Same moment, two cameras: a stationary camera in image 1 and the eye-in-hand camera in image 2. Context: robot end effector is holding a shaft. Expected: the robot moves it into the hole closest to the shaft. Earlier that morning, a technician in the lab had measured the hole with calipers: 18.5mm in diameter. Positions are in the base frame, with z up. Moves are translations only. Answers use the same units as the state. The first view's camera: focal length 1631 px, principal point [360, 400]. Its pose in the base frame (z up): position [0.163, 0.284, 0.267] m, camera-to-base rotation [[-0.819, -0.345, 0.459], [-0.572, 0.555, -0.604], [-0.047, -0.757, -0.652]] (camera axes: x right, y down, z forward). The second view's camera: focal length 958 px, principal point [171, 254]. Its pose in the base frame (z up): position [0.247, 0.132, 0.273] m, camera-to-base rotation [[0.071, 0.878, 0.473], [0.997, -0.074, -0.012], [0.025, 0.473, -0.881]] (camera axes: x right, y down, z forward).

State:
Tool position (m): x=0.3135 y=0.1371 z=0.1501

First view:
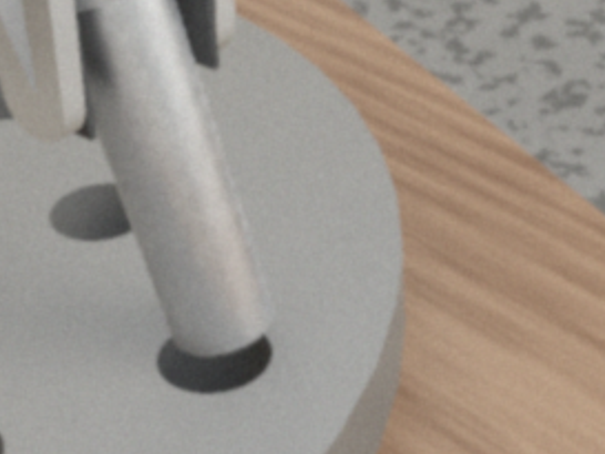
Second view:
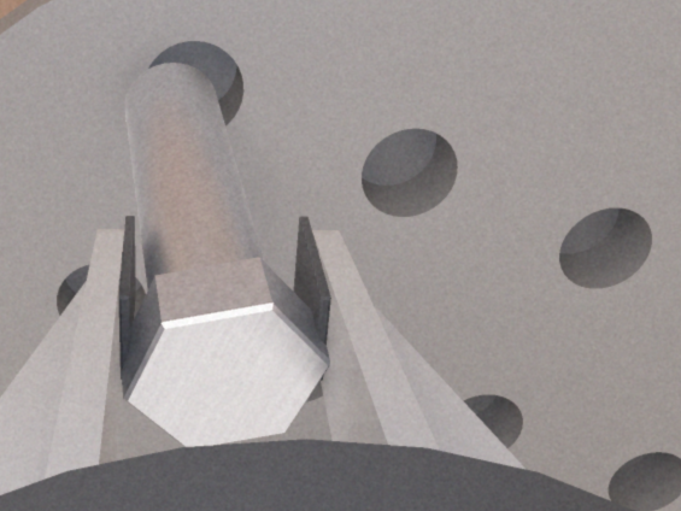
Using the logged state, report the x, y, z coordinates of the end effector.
x=0.3135 y=0.1371 z=0.1501
